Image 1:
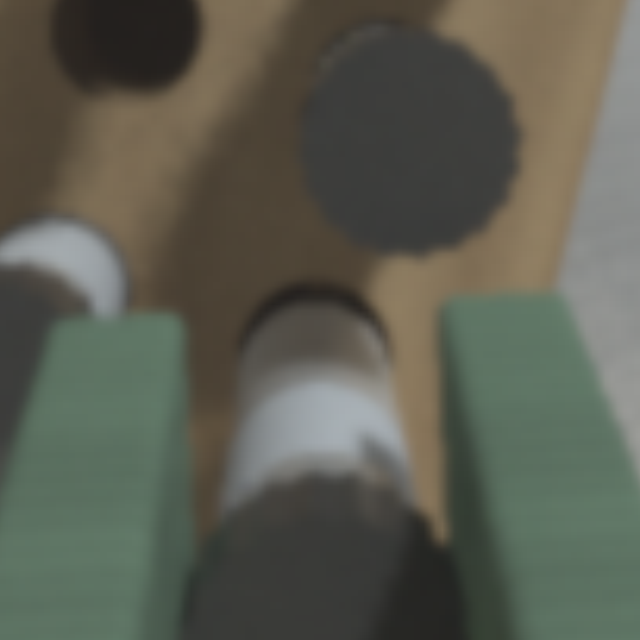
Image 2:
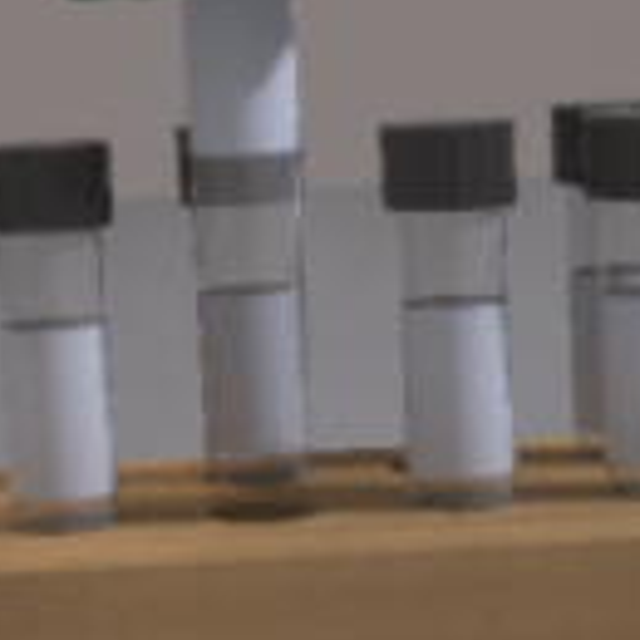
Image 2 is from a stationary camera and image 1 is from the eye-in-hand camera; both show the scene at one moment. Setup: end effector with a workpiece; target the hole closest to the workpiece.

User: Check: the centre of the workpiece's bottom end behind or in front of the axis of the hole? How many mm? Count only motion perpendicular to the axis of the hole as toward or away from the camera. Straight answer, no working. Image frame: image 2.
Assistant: Behind, 0.1 mm
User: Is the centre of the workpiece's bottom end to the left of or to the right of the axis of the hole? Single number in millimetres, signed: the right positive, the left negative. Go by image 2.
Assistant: 0.0
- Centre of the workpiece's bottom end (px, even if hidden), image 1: [313, 365]
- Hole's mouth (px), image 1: [314, 358]
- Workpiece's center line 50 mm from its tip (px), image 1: [322, 580]
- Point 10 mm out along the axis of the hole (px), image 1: [316, 388]
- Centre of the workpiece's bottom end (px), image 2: [261, 485]
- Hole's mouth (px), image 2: [263, 512]
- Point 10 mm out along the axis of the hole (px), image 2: [258, 405]
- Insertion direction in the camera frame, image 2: [0.05, 0.99, 0.12]
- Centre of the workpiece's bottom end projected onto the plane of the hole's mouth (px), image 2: [263, 512]
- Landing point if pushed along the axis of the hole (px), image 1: [312, 358]
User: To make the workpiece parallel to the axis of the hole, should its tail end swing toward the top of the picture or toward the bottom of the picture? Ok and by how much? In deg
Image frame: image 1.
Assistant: 0°
